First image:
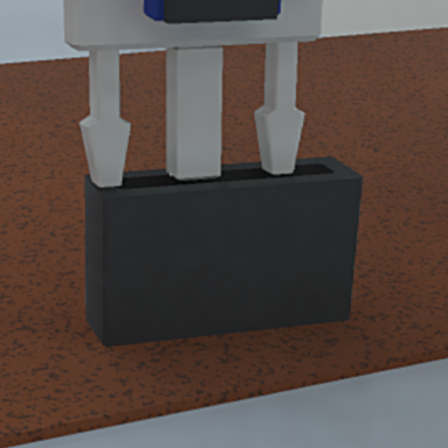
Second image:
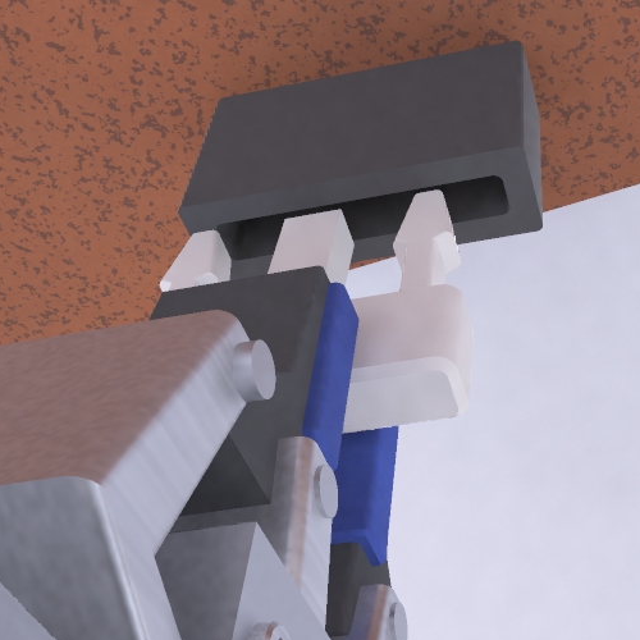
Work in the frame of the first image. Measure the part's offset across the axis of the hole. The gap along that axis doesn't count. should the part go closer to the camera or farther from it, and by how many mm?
farther from the camera, 2.1 mm

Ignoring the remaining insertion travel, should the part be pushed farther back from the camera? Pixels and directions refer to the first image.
Yes.

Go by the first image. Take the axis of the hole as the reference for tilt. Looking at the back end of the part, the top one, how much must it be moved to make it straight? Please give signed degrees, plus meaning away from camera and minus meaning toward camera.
-4°

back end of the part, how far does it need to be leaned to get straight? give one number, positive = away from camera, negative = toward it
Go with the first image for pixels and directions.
-4°

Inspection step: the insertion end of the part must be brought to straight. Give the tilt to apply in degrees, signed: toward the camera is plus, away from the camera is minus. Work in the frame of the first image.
-4°

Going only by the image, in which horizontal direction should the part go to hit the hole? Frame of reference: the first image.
Rightward
